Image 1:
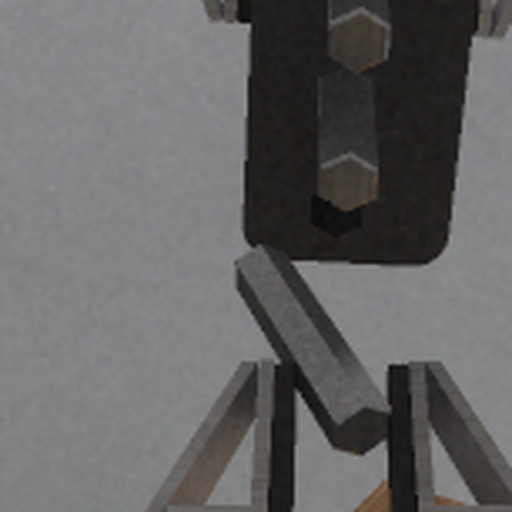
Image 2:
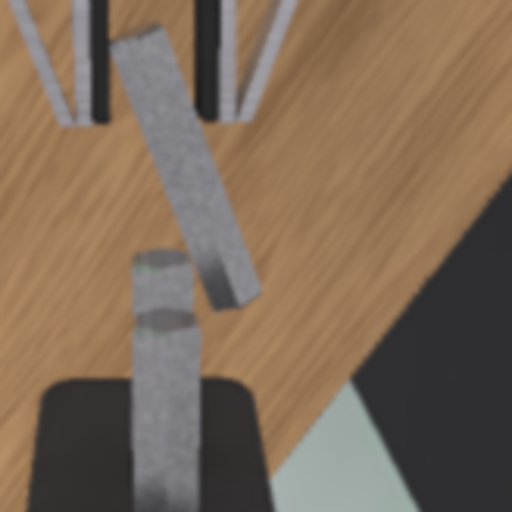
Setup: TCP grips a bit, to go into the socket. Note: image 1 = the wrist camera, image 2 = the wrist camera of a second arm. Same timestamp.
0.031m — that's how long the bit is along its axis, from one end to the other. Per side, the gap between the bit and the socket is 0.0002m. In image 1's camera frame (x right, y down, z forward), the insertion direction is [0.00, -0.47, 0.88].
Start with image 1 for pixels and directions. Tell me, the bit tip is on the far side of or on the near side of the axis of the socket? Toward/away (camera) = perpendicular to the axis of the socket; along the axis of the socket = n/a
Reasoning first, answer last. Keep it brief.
Image 1: tip at (259, 267), socket at (336, 211)
Image 2: tip at (237, 299), socket at (158, 402)
Let g be the gap along the axis, d the offset away from image 1's camera, and s the offset to the right in image 1
s ≈ -8.7 mm
In image 1 it looks 6.1 mm out along the axis: 0.46 g + 0.89 d + 0.05 s = 6.1
In image 2 it looks 11.4 mm out along the axis: 0.89 g + 0.45 d - 0.02 s = 11.4
Solving: g = 12.0 mm, d = 1.1 mm
=> Far side
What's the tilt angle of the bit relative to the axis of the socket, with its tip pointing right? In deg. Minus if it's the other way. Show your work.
Tip at (259, 267)
30 mm back along its center line: (360, 425)
If it were straight, that would be at (245, 426)
The difference has a component of 114.3 px right
At about 10.64 px/mm, that's 114.3 / 10.64 = 10.7 mm
Its tail end leans asin(10.7 / 30) = 21° that way, so its tip points left
=> -21
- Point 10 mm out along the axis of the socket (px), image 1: (337, 252)
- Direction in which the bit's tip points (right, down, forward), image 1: [-0.36, -0.48, 0.80]
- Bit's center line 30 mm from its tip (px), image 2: (137, 40)
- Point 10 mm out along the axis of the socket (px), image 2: (158, 320)
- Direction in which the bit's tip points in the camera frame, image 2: [0.36, 0.83, 0.42]
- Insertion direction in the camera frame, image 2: [0.00, 0.89, 0.46]
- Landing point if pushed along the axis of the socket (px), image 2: (234, 395)
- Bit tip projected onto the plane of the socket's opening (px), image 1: (263, 218)
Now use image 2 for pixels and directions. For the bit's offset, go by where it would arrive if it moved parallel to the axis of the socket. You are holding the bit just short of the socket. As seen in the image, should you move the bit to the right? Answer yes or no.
No
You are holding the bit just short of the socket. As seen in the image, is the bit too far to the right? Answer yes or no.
Yes
